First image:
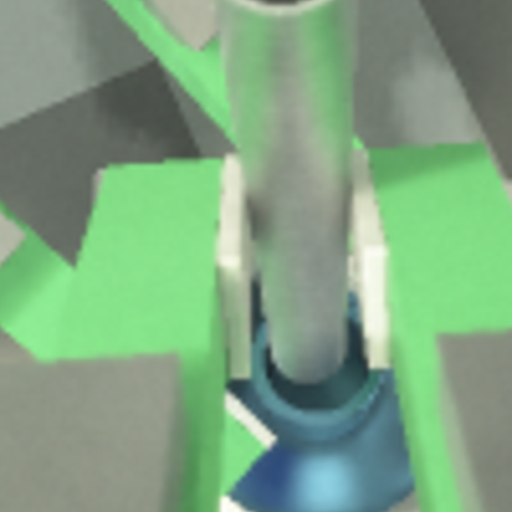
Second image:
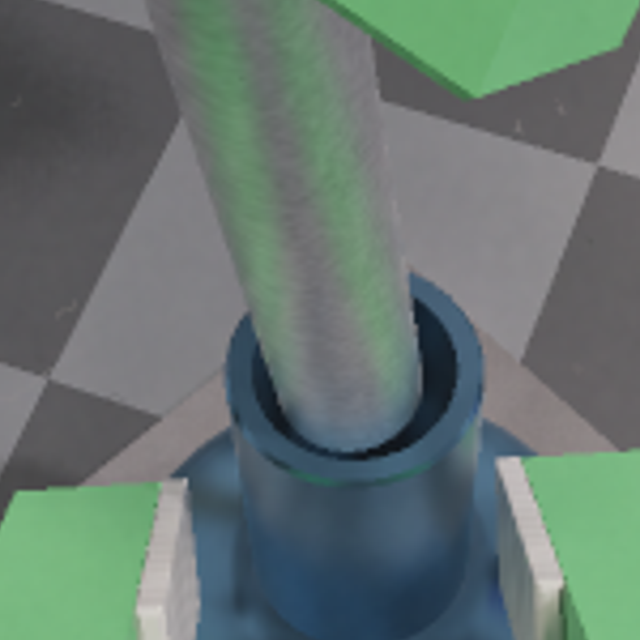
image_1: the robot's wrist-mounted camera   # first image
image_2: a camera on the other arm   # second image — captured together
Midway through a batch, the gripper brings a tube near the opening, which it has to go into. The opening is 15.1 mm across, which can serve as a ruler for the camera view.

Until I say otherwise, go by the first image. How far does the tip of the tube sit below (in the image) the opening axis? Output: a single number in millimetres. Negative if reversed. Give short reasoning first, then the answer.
Tip at (308, 347), opening at (317, 359)
Gap along the axis ≈ 1.4 mm
Pushed straight in, it lands at (308, 348)
Its miss has a component of 11.6 px up in the image
Scale that way ≈ 7.05 px/mm
Offset = 11.6 / 7.05 = 1.6 mm
Final answer: -1.6
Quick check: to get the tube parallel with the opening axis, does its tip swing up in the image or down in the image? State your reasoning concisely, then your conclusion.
Tip at (308, 347)
50 mm back along its center line: (300, 237)
If it were straight, that would be at (304, 292)
The difference has a component of 55.6 px up in the image
At about 9.1 px/mm, that's 55.6 / 9.1 = 6.1 mm
Its upper end leans asin(6.1 / 50) = 7° that way, so its tip points down in the image
Final answer: Up
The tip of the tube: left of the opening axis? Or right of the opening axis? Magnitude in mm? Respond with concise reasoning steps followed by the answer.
Tip at (308, 347), opening at (317, 359)
Gap along the axis ≈ 1.4 mm
Pushed straight in, it lands at (308, 348)
Its miss has a component of 8.8 px left
Scale that way ≈ 7.08 px/mm
Offset = 8.8 / 7.08 = 1.2 mm
Final answer: 1.2 mm left
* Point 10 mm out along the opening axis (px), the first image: (316, 351)
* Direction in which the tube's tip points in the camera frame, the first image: [0.00, 0.30, 0.96]
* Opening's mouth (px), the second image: (354, 368)
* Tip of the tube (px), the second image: (350, 383)
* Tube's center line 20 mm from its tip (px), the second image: (317, 248)
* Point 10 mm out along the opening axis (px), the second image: (351, 294)
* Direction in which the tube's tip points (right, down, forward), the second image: [0.08, 0.31, 0.95]
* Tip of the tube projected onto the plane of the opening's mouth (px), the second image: (350, 393)
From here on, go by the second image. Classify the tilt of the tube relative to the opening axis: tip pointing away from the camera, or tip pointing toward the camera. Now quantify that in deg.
5 degrees away
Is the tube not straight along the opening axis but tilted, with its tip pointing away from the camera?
Yes
